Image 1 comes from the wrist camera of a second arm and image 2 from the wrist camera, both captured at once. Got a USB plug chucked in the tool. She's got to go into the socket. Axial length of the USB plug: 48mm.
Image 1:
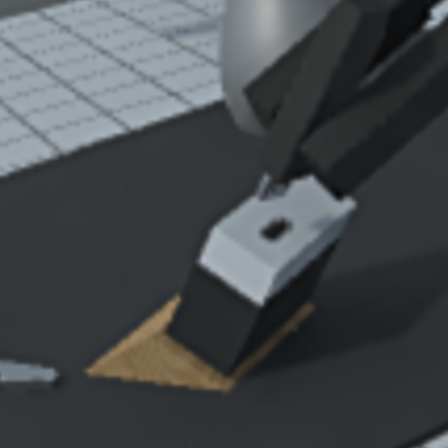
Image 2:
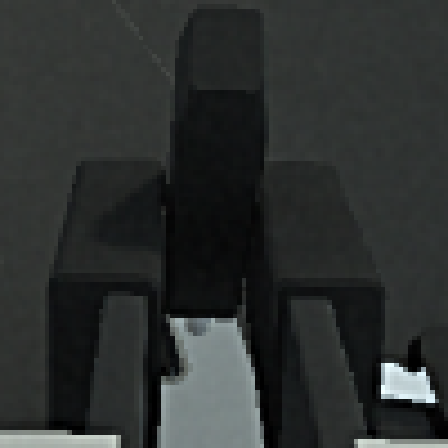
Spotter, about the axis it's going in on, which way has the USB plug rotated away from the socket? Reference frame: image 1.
Clockwise
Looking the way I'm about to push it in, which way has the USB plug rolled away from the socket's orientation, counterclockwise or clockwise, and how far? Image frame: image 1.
Clockwise, 16°.
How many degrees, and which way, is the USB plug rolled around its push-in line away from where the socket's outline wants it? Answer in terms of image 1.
16° clockwise.
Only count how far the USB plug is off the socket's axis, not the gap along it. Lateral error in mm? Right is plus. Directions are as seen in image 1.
-4.0 mm
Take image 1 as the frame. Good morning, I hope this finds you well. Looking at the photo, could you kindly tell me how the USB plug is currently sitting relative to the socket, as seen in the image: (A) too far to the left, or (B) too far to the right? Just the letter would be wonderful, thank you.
A
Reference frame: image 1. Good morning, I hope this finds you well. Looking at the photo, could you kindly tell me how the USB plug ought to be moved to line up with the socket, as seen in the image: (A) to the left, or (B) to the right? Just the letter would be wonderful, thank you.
B
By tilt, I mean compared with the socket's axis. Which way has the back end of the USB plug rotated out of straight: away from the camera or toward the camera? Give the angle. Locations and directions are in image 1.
Away from the camera, 5°
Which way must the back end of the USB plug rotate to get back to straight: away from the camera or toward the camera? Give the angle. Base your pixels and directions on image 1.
Toward the camera, 5°
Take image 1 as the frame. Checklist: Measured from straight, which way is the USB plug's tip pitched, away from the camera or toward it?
The tip is pitched 5° toward the camera.
